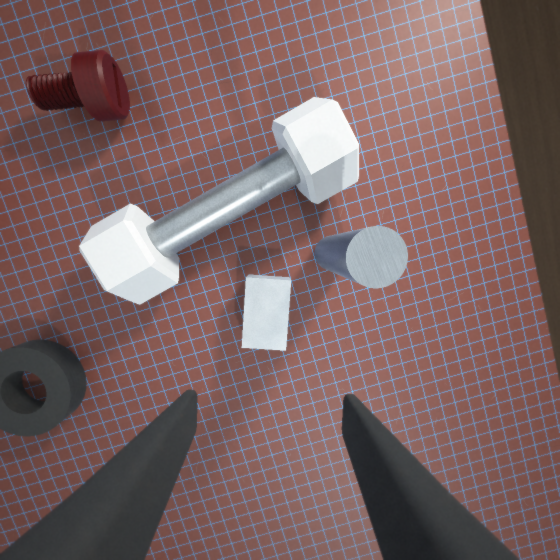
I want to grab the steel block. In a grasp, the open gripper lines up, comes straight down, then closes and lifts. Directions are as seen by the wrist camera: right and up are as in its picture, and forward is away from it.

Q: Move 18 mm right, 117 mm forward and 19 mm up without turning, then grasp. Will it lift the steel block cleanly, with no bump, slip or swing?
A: No.

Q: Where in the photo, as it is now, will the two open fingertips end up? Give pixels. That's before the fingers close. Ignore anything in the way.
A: (265, 314) and (334, 316)

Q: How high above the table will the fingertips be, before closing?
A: 14 mm

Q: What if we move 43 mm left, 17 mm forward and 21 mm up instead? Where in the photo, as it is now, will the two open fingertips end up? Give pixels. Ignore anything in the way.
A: (97, 338) and (224, 342)

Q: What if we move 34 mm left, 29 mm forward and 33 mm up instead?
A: (136, 304) and (250, 307)
